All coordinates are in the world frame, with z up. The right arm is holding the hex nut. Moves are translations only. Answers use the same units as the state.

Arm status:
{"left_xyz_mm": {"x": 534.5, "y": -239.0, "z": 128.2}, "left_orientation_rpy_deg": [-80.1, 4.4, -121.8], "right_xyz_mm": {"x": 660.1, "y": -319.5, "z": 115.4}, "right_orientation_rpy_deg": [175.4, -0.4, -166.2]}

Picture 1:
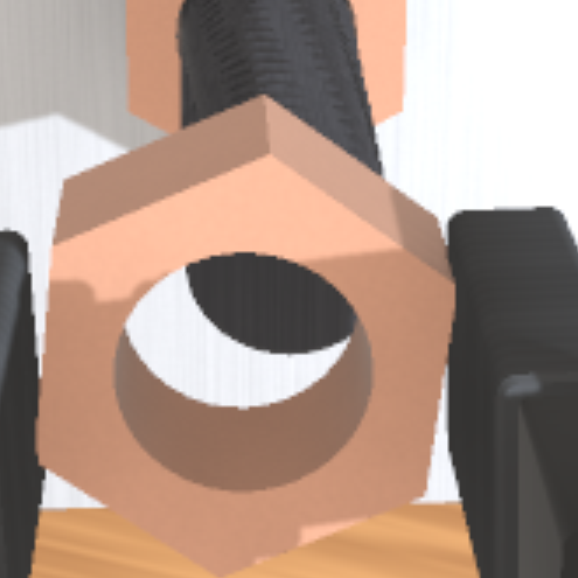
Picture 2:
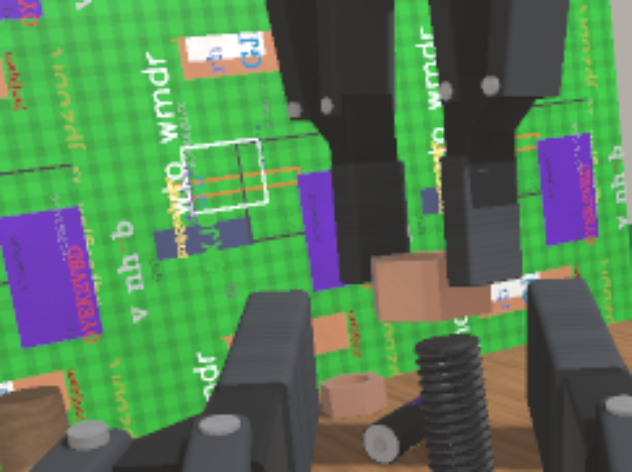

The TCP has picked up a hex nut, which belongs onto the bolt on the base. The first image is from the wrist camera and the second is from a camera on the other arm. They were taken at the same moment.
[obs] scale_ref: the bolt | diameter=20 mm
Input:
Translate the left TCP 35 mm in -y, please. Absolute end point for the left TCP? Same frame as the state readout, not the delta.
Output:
{"x": 534.5, "y": -274.0, "z": 128.2}
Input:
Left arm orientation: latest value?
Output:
[-80.1, 4.4, -121.8]
